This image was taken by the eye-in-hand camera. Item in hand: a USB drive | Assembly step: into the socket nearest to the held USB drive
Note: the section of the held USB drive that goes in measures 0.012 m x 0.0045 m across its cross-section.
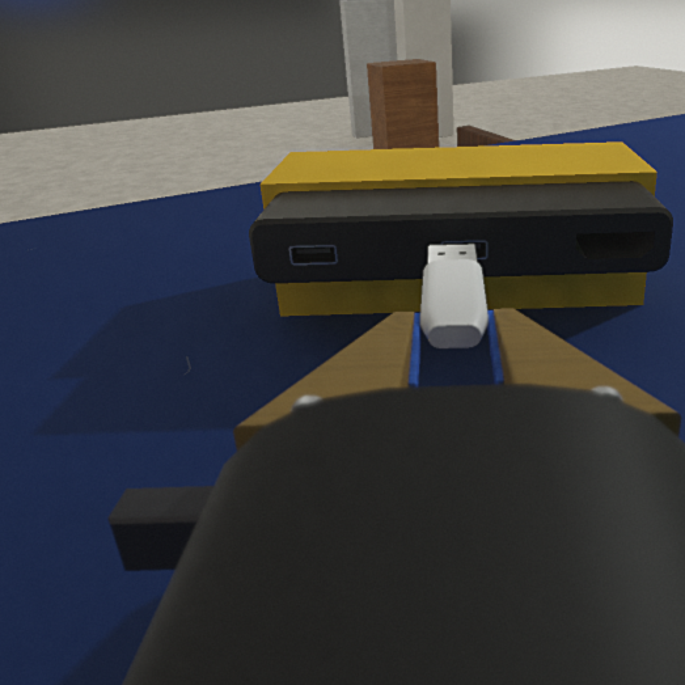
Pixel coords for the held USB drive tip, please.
(452, 252)
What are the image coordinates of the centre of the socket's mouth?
(464, 250)
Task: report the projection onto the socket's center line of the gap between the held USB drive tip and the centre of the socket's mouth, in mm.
15.2 mm
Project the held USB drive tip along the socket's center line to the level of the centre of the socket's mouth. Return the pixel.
(451, 231)
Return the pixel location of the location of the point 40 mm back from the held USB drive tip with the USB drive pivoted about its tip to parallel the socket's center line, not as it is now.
(454, 330)
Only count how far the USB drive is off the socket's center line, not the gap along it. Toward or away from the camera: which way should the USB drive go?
Away from the camera
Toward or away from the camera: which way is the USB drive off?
Toward the camera
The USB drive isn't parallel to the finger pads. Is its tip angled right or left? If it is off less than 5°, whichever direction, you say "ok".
ok
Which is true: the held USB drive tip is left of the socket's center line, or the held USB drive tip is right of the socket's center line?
left
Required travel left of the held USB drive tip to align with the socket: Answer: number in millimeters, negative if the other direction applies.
-3.3
